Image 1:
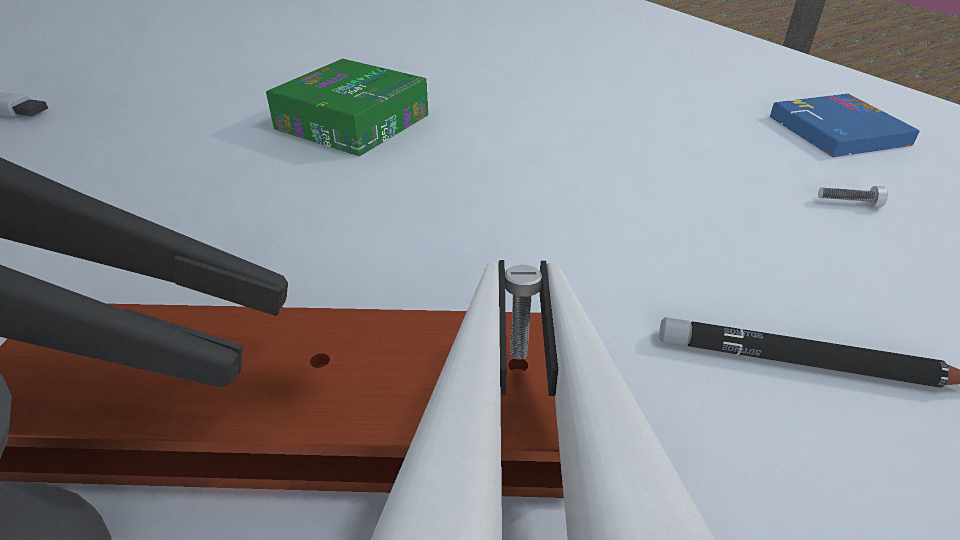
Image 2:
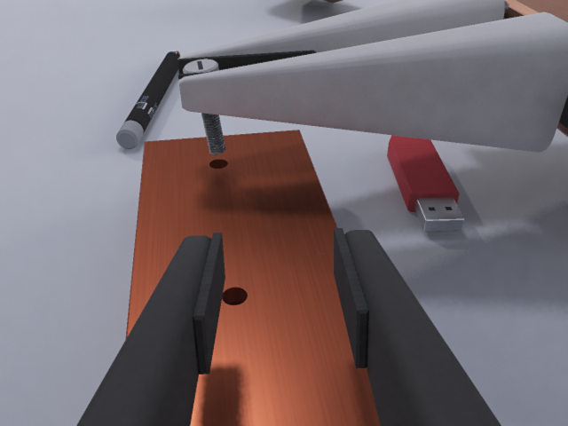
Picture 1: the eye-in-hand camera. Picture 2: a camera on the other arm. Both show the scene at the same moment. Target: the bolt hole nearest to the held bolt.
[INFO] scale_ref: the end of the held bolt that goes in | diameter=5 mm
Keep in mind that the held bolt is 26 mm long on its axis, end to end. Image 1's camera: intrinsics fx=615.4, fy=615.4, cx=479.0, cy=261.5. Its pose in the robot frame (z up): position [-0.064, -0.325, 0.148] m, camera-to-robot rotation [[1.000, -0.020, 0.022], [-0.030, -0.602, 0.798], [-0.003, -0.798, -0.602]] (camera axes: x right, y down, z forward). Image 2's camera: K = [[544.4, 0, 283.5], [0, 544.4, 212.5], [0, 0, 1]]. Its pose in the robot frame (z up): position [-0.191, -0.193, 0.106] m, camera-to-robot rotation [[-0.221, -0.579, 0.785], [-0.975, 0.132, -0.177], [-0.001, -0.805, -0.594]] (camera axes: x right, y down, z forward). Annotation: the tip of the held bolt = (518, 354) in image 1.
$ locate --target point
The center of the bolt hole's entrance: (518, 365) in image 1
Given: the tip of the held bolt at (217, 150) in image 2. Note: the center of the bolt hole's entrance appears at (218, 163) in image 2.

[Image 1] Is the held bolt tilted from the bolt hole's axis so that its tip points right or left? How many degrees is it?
0°
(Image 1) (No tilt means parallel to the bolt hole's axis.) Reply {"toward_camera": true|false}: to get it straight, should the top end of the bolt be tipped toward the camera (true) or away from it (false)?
{"toward_camera": true}
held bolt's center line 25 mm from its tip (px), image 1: (523, 277)
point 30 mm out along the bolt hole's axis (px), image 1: (522, 282)
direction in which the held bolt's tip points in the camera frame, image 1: [-0.01, 0.86, 0.52]
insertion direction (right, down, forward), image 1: [0.00, 0.80, 0.60]
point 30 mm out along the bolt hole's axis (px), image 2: (210, 67)
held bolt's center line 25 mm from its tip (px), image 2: (201, 70)
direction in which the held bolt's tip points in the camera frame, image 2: [0.11, 0.80, 0.59]
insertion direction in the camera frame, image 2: [0.00, 0.80, 0.59]
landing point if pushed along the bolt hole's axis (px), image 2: (218, 163)
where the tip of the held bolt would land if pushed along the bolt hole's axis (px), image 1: (518, 365)
